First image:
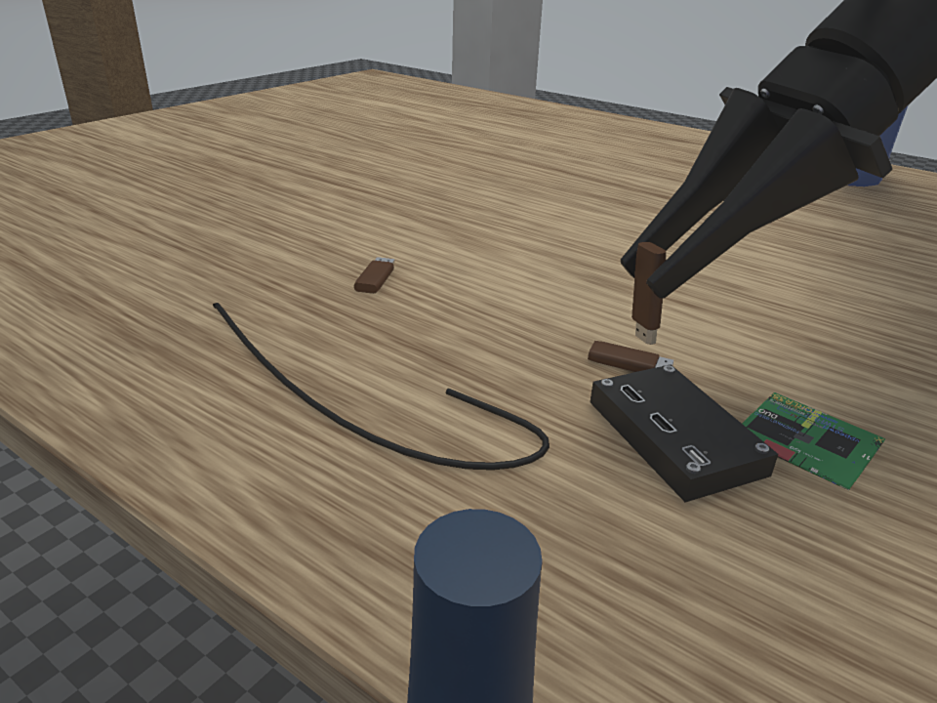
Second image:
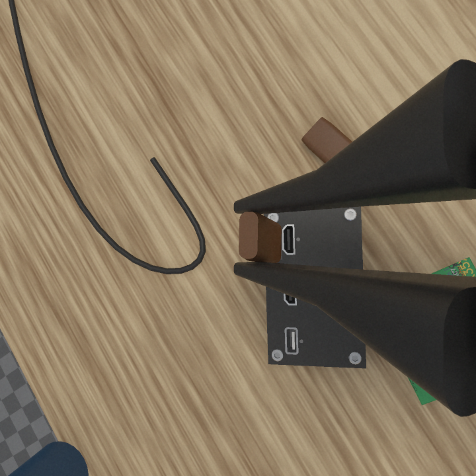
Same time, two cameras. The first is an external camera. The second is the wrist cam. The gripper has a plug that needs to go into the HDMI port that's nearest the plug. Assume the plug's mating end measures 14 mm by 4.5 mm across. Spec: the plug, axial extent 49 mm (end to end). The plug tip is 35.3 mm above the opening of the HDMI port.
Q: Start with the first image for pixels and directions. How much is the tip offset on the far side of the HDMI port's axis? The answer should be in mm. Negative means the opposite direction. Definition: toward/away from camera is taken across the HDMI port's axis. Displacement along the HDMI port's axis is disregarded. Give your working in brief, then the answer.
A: Tip at [644, 339], HDMI port at [631, 393]
Gap along the axis ≈ 35.3 mm
Pushed straight in, it lands at [633, 396]
Its miss has a component of 1.7 px nearer to the camera
Scale that way ≈ 1.02 px/mm
Offset = 1.7 / 1.02 = 1.7 mm
Answer: -1.7

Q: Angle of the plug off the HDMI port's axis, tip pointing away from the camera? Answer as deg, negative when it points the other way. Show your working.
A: If it were straight, the plug would be seen about 61° from end-on
It's seen about 63° from end-on
Its rear end leans 63 - 61 = 2° further from the camera, so its tip points nearer to the camera
Answer: -2

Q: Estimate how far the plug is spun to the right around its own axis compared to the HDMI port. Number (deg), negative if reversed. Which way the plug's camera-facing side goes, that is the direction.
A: -2

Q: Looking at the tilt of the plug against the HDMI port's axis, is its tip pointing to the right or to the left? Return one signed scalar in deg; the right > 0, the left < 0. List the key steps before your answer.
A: Tip at [644, 339]
30 mm back along its center line: [648, 284]
If it were straight, that would be at [654, 285]
The difference has a component of 5.2 px to the left
At about 2.1 px/mm, that's 5.2 / 2.1 = 2.5 mm
Its rear end leans asin(2.5 / 30) = 5° that way, so its tip points to the right
Answer: 5

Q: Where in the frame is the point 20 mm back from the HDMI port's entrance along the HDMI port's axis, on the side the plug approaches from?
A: [637, 362]

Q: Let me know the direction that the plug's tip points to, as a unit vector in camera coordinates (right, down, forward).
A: [0.04, 0.88, 0.47]

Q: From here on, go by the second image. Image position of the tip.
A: [277, 244]

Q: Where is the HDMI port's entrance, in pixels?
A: [288, 239]

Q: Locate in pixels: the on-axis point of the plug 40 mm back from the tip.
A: [254, 237]

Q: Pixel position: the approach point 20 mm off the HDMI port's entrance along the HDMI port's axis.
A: [282, 239]

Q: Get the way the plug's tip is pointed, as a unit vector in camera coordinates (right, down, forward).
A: [0.30, 0.08, 0.95]

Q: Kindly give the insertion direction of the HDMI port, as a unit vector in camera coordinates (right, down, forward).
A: [0.26, 0.00, 0.97]

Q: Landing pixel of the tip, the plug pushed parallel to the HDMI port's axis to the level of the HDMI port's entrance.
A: [288, 243]
